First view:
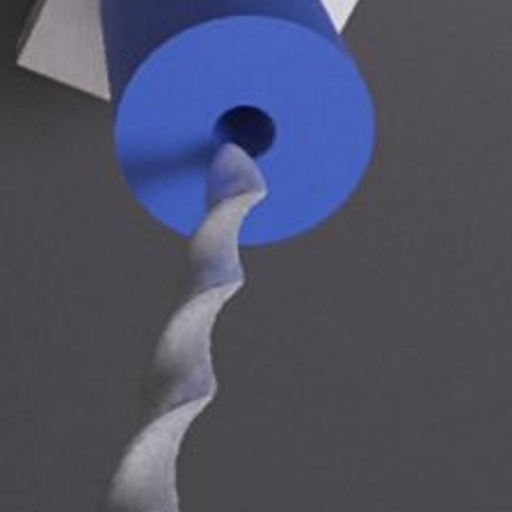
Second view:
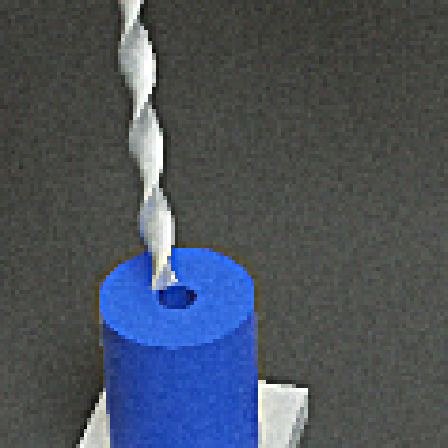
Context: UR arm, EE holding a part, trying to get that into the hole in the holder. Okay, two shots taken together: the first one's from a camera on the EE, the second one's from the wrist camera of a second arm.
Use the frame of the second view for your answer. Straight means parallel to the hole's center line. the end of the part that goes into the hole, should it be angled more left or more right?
left
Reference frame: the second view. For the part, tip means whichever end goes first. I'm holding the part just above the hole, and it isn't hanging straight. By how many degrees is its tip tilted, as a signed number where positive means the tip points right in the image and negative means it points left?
2.9°
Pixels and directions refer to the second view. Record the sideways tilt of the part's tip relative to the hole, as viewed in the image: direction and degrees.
Right, 2.9°
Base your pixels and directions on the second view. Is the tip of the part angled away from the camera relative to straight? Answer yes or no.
no
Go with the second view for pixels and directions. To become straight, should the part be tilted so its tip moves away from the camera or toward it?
It should be tilted so its tip moves away from the camera.
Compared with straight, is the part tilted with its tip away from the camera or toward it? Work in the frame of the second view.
It's tilted with its tip toward the camera.
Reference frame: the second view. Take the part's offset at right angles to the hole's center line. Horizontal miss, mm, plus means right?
-1 mm
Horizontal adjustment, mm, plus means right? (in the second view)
1 mm
